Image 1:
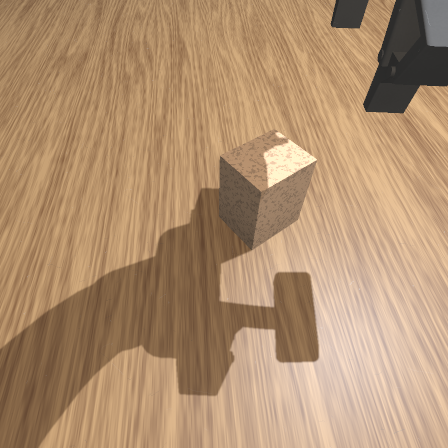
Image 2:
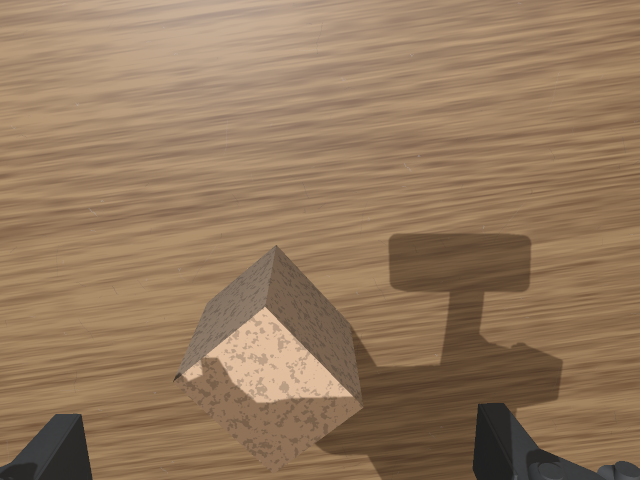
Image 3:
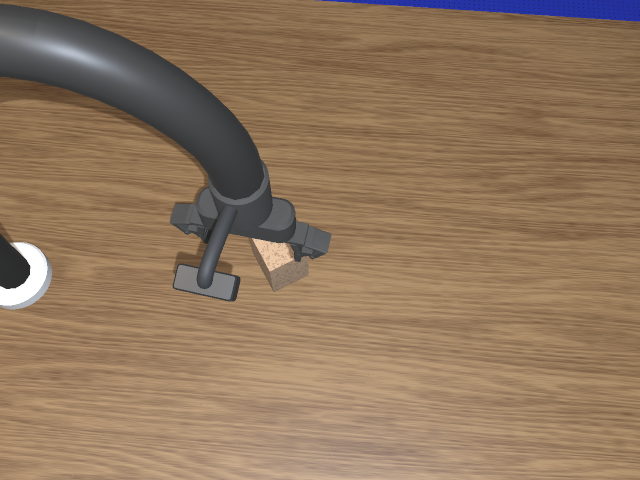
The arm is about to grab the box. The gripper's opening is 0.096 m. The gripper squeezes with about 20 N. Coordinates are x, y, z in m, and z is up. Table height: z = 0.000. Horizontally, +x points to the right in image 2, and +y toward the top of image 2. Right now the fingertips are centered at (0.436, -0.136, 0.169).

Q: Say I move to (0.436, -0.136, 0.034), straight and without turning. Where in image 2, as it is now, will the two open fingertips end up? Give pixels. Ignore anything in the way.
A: (195, 261) and (393, 257)

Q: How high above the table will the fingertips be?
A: 0.034 m

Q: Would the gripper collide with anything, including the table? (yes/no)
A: no

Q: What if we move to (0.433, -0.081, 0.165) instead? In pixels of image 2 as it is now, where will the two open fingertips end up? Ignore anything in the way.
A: (49, 230) and (476, 222)

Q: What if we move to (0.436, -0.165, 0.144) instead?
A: (131, 473) and (443, 464)

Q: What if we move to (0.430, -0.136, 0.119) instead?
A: (125, 348) and (412, 341)

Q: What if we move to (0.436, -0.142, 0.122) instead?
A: (144, 369) and (432, 362)
